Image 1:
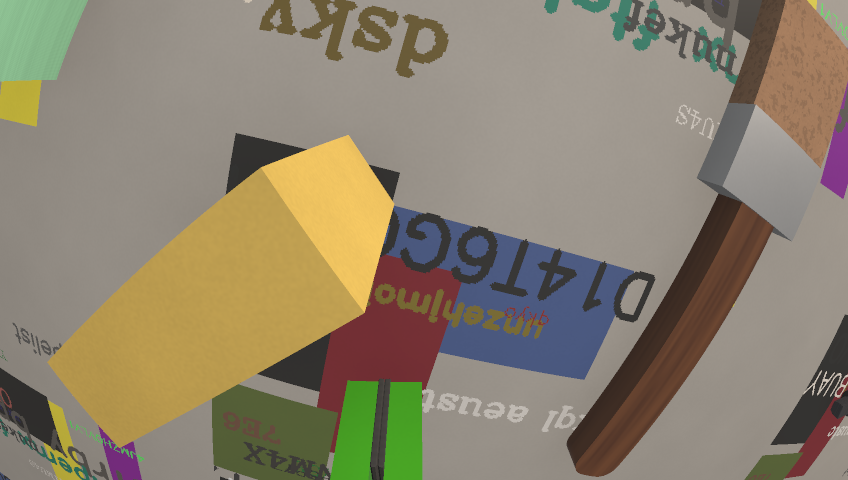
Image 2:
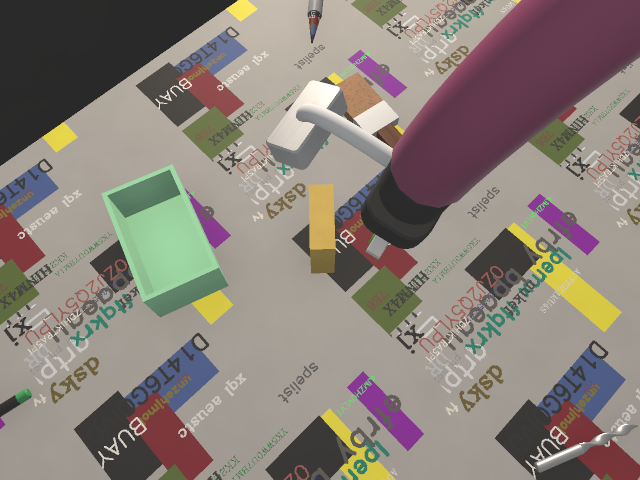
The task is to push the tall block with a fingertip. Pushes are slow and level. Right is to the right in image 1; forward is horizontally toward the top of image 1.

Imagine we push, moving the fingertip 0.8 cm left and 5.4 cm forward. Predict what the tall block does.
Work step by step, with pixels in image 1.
The push goes from (385, 390) to (345, 201).
In image 1, it goes mostly up.
The center of mass is at (237, 271). Projected to the push's height, it's at (269, 241).
The push's line passes right of the center of mass.
Pushing up, right of the center of mass, turns it counterclockwise.
Answer: It slides, and turns counterclockwise by about 30° (seen from above).
